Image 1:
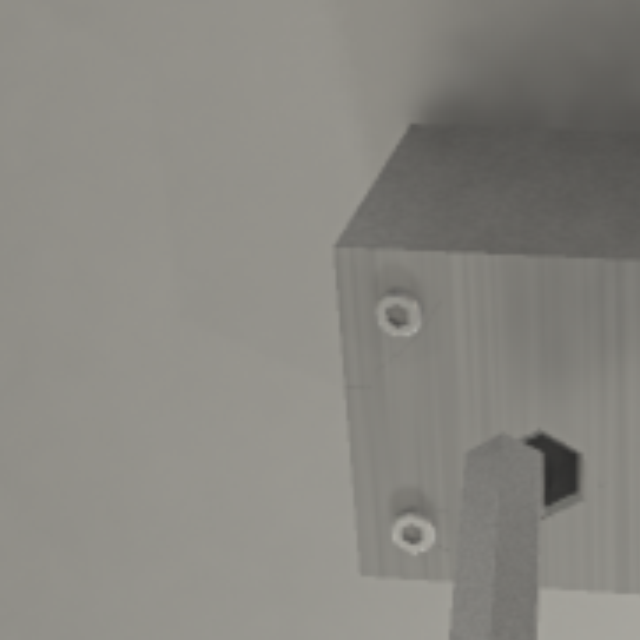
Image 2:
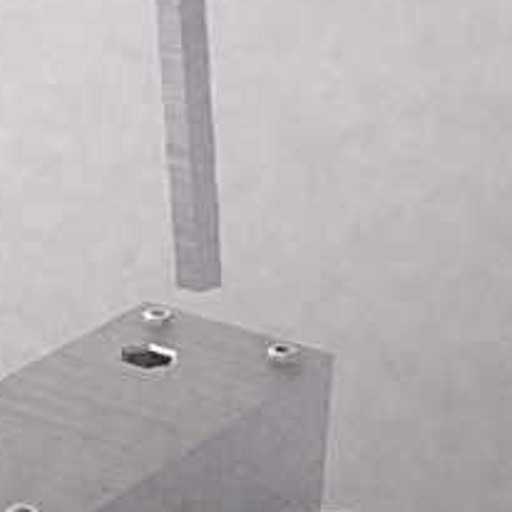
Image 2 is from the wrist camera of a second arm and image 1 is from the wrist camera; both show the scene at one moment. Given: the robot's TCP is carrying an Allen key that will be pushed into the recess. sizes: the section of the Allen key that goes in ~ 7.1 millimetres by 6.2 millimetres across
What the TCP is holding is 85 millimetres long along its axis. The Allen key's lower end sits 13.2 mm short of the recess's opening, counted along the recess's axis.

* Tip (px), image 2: [200, 282]
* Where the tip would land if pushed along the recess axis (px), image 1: [533, 396]
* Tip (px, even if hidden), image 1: [504, 468]
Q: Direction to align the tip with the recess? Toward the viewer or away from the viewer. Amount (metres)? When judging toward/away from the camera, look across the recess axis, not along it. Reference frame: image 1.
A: Away, 0.007 m
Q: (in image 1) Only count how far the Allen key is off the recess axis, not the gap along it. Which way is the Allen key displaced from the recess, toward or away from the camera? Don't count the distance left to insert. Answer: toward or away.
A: toward
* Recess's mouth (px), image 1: [540, 474]
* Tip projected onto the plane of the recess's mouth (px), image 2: [195, 368]
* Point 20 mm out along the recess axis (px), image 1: [497, 592]
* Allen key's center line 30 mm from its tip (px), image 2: [186, 81]
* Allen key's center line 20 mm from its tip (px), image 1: [496, 603]
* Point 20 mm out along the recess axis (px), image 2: [154, 224]
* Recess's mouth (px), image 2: [148, 356]
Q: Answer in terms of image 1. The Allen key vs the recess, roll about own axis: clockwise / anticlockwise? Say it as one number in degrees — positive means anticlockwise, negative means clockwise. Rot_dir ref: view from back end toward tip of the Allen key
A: -1
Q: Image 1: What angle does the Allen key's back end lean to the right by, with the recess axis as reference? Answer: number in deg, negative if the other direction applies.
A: 9
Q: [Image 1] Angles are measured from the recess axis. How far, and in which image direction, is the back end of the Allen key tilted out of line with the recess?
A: 9° to the right
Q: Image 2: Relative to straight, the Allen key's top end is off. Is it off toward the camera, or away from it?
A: toward
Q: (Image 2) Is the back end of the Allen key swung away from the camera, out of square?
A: No
